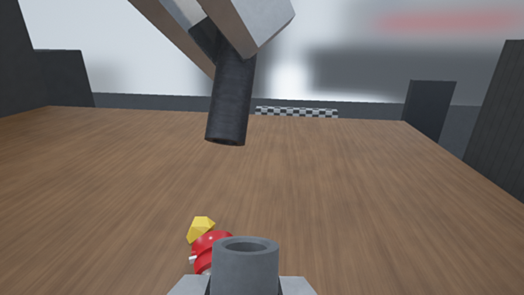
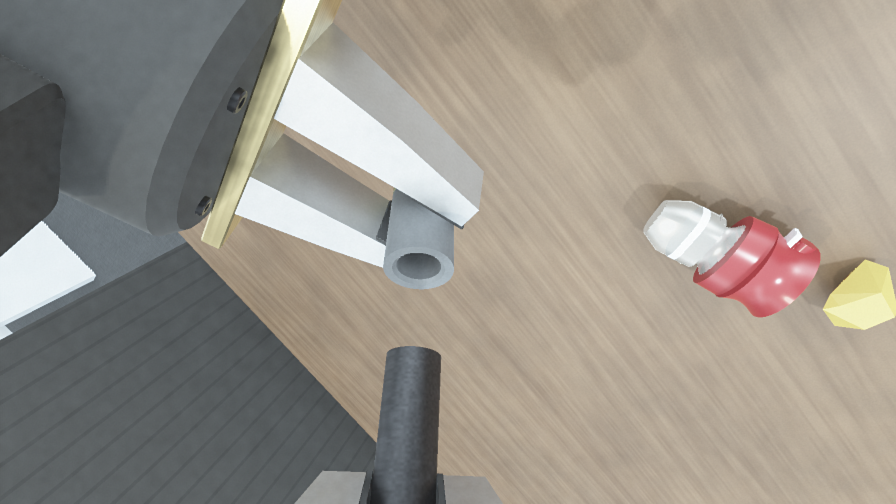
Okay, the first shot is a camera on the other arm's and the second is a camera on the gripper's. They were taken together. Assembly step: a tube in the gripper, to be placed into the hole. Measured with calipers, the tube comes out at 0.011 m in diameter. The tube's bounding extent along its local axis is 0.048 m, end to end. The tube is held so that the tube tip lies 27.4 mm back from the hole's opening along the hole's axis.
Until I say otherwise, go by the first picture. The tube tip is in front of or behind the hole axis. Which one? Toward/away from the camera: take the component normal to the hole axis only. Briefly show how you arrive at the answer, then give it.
The first picture: leading end at [224, 142], hole at [246, 244]
The second picture: leading end at [413, 356], hole at [418, 269]
Let g be the gap along the axis, d the offset away from the first picture's camera, and s the offset to the right in the first picture
s ≈ -7.1 mm
In the first picture it looks 25.5 mm out along the axis: 0.96 g + 0.26 d + 0.01 s = 25.5
In the second picture it looks 0.3 mm across the axis (right is positive): 0.9 d - 0.44 s = 0.3
Solving: g = 27.5 mm, d = -3.1 mm
=> In front
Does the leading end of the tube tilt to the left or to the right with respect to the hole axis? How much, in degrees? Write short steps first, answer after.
Leading end at [224, 142]
20 mm back along its center line: [235, 73]
If it were straight, that would be at [228, 71]
The difference has a component of 6.6 px to the right
At about 3.59 px/mm, that's 6.6 / 3.59 = 1.8 mm
Its tail end leans asin(1.8 / 20) = 5° that way, so its leading end points to the left
=> 5 deg left
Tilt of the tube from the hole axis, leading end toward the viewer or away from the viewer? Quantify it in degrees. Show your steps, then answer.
If it were straight, the tube would be seen about 97° from end-on
It's seen about 99° from end-on
Its tail end leans 99 - 97 = 2° away from the viewer, so its leading end points toward the viewer
=> 2 deg toward
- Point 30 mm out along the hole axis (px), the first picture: [250, 135]
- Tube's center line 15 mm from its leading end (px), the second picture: [408, 436]
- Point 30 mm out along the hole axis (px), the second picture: [410, 383]
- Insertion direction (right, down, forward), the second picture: [0.01, -0.78, 0.63]
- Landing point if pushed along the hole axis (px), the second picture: [421, 250]
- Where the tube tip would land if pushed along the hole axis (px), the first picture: [219, 247]
